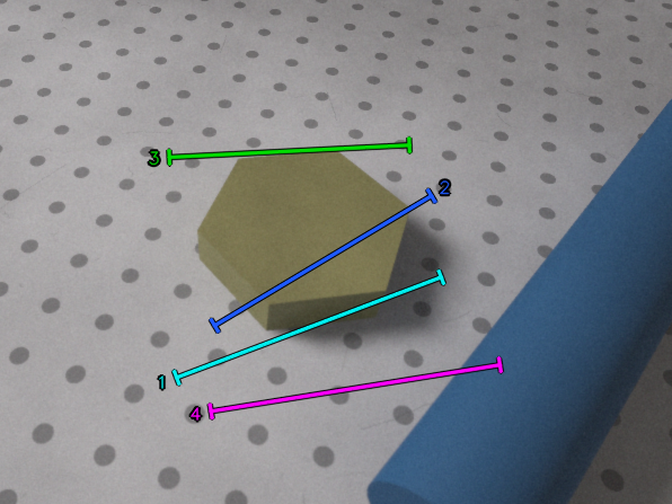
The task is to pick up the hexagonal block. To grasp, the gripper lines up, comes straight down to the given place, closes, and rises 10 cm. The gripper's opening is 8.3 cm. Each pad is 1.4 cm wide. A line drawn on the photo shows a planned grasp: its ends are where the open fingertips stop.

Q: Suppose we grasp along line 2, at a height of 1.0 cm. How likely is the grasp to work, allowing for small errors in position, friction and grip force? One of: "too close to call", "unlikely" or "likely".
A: likely
